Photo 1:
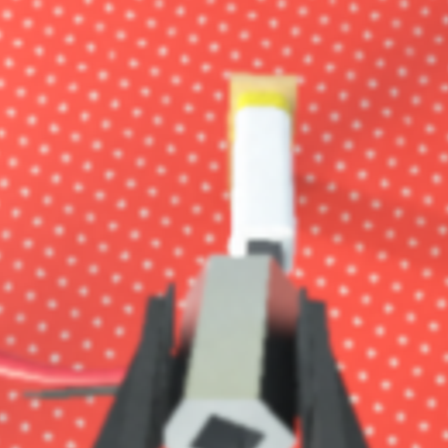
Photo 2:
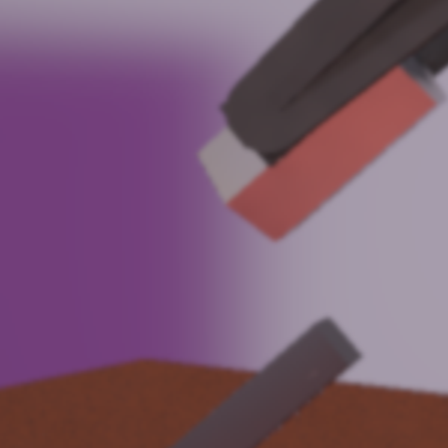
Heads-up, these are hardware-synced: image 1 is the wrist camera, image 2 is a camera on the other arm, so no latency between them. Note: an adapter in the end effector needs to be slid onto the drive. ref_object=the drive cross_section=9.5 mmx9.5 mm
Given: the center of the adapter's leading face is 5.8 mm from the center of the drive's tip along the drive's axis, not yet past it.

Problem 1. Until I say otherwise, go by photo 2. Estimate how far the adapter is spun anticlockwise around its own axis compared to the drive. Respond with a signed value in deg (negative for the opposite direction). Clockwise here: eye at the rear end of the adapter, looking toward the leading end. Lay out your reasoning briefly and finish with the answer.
Across its leading end, its midline runs from (221, 149) to (273, 240)
Matched to the drive, that would run from (208, 146) to (285, 241)
So it's rolled about 24° clockwise
Answer: -24

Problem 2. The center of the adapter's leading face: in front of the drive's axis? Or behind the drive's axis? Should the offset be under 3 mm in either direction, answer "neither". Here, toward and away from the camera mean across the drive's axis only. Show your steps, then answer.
Photo 2: leading end at (246, 193), drive at (339, 340)
Photo 1: leading end at (244, 294), drive at (264, 381)
Let g be the gap along the axis, d the offset away from photo 2's camera, and s the offset downward in photo 2
s ≈ -29.1 mm
In photo 2 it looks 4.5 mm out along the axis: 0.95 g + 0.3 d + 0.02 s = 4.5
In photo 1 it looks -3.7 mm across the axis (right is positive): 1.0 d + 0.09 s = -3.7
Solving: g = 5.7 mm, d = -1.1 mm
Answer: neither

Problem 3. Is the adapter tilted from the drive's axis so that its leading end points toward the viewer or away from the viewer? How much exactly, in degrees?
4 degrees away

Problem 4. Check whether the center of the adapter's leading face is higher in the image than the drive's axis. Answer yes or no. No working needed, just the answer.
Yes
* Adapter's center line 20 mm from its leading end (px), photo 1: (235, 369)
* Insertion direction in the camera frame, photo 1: [0.02, -0.62, 0.78]
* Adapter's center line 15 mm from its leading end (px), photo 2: (311, 137)
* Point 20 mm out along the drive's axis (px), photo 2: (425, 266)
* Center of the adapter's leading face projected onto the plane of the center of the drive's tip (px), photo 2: (222, 215)
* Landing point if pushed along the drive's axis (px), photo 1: (244, 275)

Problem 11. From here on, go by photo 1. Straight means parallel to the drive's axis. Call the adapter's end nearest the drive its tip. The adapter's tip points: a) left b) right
b

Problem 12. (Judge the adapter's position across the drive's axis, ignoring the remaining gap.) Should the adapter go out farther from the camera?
Yes

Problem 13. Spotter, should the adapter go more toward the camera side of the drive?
No
